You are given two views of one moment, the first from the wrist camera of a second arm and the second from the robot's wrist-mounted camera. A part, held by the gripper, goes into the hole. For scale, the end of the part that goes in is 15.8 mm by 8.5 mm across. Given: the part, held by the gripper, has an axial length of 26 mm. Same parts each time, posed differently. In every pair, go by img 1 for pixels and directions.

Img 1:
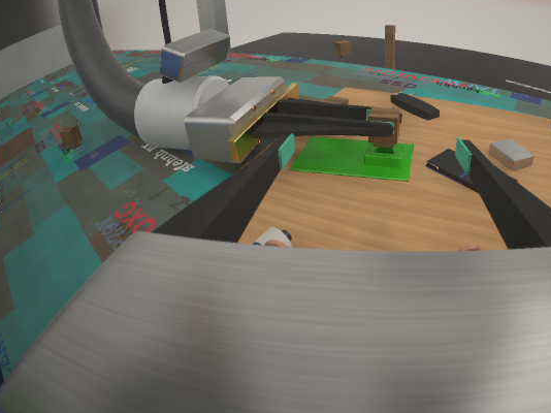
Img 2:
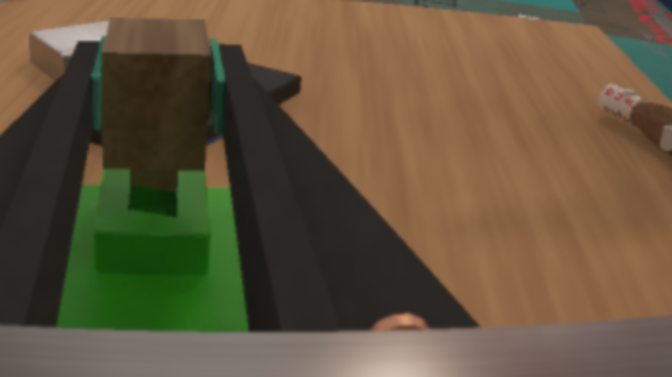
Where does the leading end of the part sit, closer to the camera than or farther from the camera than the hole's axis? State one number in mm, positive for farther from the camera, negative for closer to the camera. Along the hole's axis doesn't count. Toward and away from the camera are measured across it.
0.0
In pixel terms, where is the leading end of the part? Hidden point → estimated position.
(384, 144)
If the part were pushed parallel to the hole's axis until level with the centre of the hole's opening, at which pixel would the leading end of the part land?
(384, 150)
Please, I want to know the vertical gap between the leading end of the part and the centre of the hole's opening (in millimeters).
4.9

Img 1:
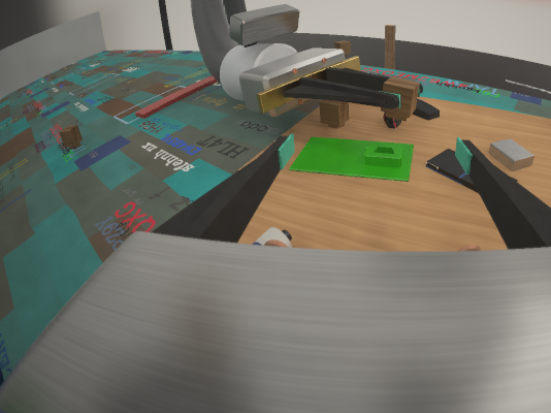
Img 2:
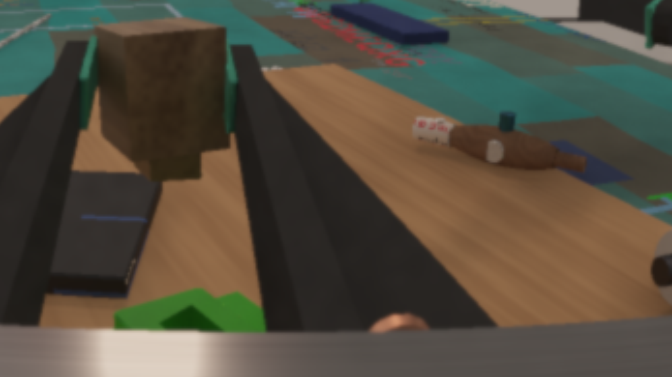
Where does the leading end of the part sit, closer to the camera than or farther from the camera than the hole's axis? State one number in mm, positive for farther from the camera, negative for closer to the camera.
-0.7
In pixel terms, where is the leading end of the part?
(397, 116)
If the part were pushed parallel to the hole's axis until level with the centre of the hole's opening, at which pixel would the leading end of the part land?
(396, 150)
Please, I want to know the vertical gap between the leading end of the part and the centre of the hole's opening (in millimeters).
28.3

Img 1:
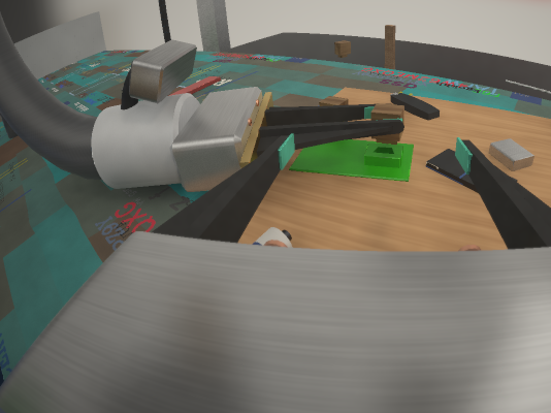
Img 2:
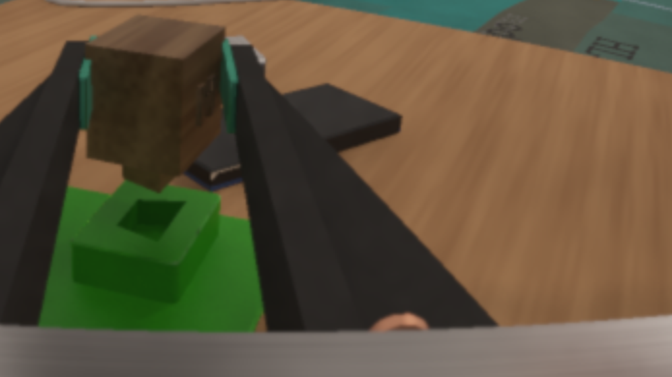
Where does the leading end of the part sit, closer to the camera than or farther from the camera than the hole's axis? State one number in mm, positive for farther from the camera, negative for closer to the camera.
-0.3
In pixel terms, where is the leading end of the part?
(387, 141)
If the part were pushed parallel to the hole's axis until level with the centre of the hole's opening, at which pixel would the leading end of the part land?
(387, 150)
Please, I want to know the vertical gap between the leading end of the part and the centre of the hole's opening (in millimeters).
7.9

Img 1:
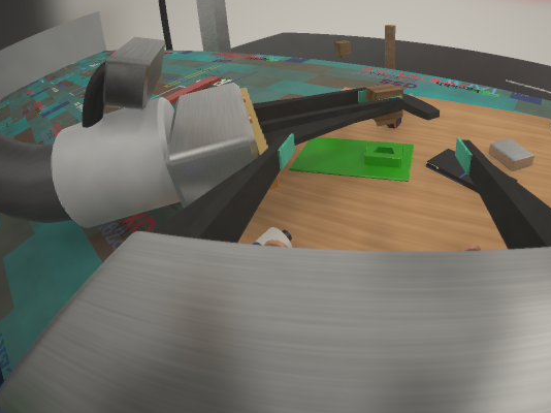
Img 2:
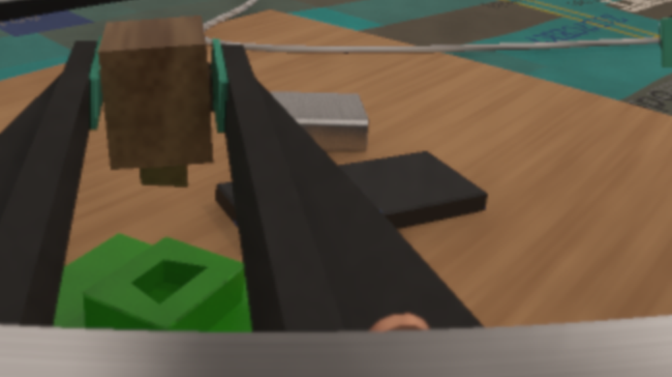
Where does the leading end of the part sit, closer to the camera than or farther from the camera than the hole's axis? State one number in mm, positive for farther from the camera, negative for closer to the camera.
0.1
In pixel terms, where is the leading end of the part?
(384, 122)
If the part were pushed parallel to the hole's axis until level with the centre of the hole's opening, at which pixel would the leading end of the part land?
(383, 150)
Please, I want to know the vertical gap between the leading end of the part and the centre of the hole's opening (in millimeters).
22.9
